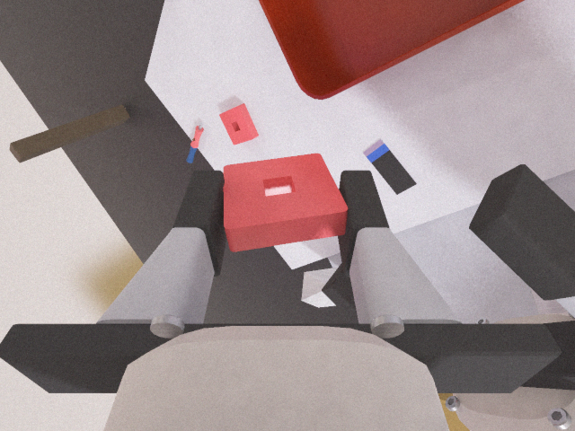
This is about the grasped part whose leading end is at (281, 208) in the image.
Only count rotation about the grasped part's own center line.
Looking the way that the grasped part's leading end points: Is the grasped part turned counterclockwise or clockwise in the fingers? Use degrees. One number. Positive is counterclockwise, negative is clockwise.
9.2
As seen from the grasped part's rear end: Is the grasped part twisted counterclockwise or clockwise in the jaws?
Counterclockwise
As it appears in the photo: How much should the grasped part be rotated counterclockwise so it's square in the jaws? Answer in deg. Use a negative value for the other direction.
-9.2
